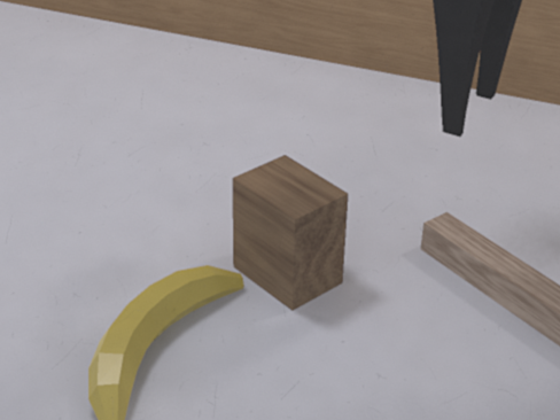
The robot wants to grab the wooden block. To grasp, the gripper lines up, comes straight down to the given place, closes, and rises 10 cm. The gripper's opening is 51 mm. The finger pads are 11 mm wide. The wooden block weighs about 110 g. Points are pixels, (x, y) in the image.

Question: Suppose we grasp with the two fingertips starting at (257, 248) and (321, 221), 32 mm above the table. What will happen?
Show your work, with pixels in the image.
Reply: Way in: clear.
The fingers overlap it by 38 mm from their tips.
Width at the pads: 43 mm
Once gripped, the pads press on it head-on.
Weight: about 110 g
Center of mass: (288, 231), 2 mm horizontally from the middle of where it's gripped
The pads can hold that.
Answer: It's held firmly, and lifts cleanly.
